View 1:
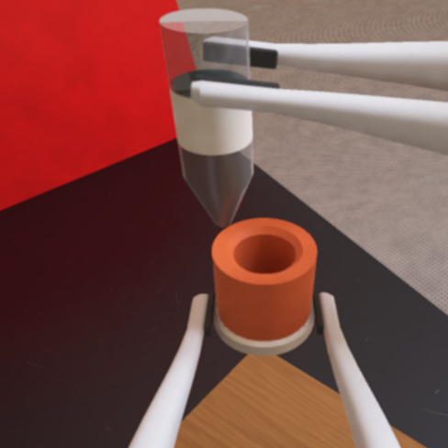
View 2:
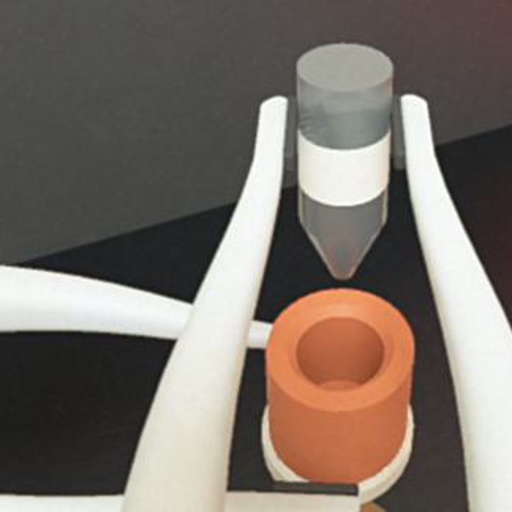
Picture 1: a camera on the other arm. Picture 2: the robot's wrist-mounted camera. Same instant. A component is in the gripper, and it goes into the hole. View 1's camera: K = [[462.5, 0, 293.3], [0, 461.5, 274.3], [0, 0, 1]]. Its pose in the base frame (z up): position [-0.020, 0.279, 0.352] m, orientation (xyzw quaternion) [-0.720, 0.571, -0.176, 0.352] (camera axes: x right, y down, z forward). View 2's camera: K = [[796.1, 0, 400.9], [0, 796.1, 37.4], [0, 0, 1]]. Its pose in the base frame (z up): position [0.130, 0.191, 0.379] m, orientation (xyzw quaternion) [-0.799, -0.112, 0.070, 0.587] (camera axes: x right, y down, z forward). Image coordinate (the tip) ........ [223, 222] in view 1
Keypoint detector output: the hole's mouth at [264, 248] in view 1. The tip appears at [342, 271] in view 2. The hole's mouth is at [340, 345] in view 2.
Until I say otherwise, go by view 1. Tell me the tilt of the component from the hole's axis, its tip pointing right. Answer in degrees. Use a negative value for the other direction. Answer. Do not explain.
1.3

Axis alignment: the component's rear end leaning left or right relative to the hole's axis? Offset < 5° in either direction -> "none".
none

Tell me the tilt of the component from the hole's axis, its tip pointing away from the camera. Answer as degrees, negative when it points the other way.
0.7
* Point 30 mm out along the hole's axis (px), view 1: [265, 163]
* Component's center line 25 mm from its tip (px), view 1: [216, 146]
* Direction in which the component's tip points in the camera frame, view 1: [-0.03, 0.73, 0.68]
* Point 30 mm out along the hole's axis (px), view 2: [343, 246]
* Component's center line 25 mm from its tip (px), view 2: [343, 186]
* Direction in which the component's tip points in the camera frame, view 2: [-0.04, 0.88, 0.46]
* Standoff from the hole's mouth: 10.0 mm
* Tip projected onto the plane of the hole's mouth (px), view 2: [341, 302]
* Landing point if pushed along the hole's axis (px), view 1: [224, 247]
